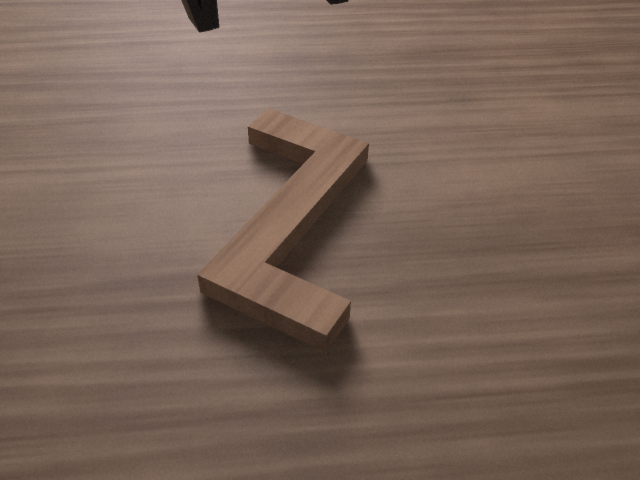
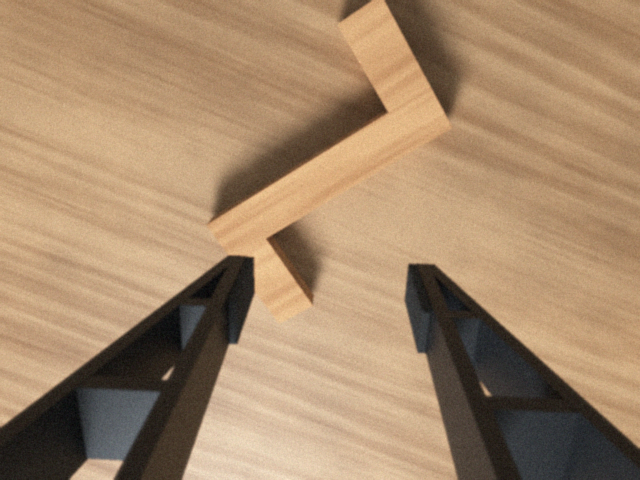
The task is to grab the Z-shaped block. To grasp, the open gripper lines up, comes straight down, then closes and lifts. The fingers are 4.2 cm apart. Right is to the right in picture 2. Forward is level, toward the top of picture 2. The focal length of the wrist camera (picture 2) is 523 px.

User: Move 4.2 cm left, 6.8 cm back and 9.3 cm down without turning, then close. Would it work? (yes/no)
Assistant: no

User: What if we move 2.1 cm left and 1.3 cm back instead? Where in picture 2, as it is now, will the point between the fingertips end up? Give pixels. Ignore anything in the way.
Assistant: (256, 319)

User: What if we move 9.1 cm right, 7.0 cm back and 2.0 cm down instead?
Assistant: (585, 438)
